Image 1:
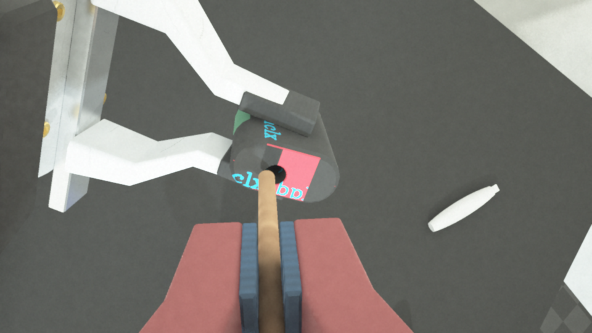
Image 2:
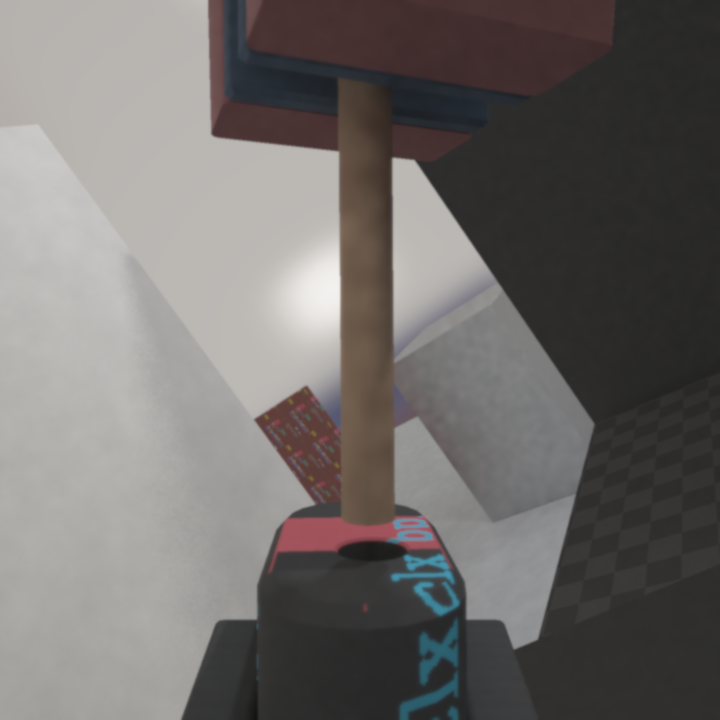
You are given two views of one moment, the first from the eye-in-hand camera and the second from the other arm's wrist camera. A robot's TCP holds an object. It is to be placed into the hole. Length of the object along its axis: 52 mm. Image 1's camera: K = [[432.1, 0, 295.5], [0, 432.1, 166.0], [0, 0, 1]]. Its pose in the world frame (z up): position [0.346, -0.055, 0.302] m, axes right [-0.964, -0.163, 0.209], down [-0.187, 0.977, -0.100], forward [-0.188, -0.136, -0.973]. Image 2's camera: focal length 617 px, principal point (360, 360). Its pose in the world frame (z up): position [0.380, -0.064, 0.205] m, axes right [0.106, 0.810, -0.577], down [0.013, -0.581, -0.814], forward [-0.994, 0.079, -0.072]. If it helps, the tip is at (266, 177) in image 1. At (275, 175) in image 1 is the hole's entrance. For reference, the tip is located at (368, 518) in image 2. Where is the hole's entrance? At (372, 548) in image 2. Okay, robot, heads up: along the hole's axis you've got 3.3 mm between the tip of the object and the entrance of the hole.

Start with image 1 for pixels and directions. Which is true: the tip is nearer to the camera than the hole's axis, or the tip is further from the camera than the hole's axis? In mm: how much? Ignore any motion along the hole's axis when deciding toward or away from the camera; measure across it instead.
nearer, 1.3 mm
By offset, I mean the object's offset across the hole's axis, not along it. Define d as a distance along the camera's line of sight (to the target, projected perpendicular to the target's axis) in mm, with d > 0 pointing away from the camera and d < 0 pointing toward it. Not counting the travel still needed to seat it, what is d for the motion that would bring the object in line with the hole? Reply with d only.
1.3
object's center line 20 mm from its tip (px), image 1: (268, 223)
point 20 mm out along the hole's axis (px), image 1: (278, 218)
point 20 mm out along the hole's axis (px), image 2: (370, 310)
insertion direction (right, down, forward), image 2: [0.01, 1.00, 0.01]
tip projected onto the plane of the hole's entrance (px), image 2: (368, 559)
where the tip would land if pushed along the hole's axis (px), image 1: (266, 171)
